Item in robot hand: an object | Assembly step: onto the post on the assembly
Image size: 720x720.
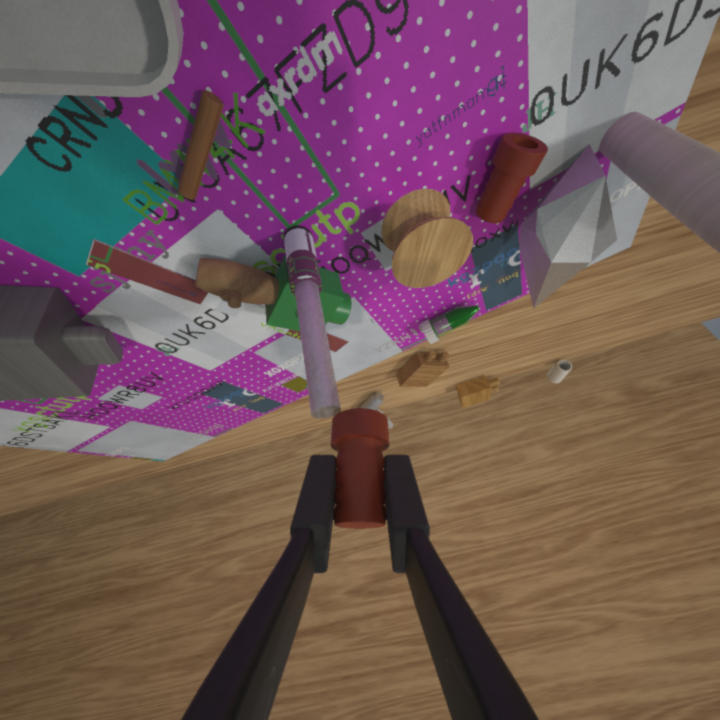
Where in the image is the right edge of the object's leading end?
(387, 420)
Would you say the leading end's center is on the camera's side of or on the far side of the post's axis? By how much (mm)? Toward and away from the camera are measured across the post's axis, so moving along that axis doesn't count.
Far side, 3.3 mm
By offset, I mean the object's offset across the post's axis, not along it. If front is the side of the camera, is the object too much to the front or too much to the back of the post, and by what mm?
Too much to the back, 3.3 mm.
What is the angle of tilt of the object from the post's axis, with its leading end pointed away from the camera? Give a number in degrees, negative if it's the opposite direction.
5
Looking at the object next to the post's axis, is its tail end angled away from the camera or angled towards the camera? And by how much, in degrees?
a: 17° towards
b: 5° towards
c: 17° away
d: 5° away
b
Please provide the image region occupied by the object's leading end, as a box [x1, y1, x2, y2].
[332, 407, 387, 431]
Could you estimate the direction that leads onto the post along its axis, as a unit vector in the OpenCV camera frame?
[-0.21, -0.83, 0.51]
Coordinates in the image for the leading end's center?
(360, 420)
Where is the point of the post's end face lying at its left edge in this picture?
(311, 415)
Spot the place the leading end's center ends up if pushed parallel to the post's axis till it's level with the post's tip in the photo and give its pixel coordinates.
(357, 409)
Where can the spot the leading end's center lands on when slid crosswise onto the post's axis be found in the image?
(328, 423)
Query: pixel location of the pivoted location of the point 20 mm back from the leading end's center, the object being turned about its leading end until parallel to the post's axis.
(372, 476)
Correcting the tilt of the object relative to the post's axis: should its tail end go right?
Yes
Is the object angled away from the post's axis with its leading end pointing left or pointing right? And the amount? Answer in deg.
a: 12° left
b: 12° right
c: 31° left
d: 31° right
b
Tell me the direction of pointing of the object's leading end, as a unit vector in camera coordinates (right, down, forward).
[0.00, -0.81, 0.59]
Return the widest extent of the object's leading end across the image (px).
56 px
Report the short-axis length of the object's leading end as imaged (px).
24 px
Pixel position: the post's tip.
(326, 412)
